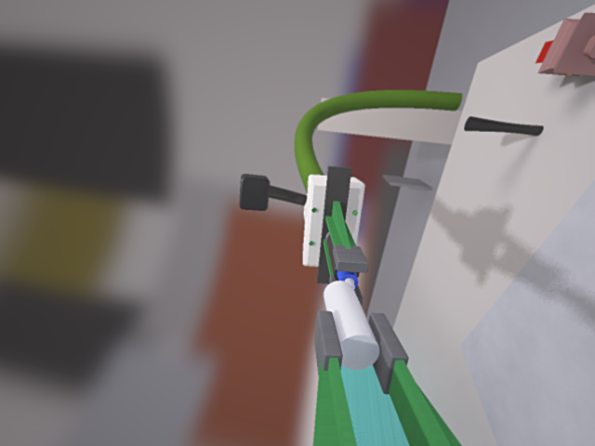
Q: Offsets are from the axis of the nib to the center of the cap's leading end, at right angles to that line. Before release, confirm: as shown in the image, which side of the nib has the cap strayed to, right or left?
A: Left
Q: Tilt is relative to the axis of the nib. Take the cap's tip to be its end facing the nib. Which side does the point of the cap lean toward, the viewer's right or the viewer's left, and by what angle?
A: The viewer's left, 3.4°
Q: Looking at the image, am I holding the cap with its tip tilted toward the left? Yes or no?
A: Yes
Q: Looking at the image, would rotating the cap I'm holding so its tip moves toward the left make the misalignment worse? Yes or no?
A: Yes
